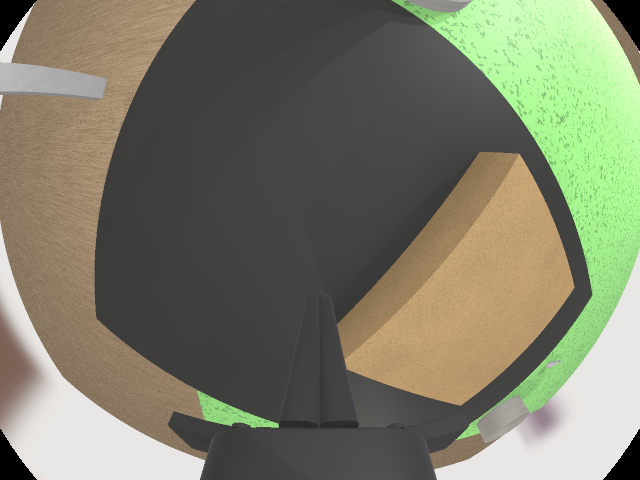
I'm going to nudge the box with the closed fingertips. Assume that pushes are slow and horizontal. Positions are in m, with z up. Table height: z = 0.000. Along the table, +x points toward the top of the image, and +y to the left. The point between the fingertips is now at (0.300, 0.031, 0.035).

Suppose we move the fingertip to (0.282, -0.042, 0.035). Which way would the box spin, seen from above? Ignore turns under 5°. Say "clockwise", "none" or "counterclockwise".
none

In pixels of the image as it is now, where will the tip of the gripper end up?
(429, 314)

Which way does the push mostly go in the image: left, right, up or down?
right

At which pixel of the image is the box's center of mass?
(482, 311)

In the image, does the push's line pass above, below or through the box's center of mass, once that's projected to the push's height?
Through it

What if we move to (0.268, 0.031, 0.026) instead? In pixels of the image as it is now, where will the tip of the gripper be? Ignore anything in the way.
(319, 328)

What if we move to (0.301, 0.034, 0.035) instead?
(312, 295)
